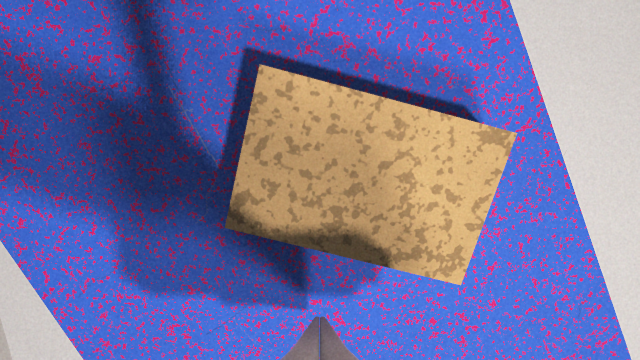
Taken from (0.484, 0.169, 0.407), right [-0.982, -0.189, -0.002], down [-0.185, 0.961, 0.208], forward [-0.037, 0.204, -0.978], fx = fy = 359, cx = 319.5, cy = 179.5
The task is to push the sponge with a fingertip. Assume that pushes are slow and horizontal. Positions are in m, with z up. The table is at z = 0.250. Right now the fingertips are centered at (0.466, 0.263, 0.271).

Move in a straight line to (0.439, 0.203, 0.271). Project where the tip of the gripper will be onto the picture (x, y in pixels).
(416, 212)

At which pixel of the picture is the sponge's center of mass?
(362, 174)

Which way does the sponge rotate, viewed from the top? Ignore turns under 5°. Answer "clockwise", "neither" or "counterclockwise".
counterclockwise
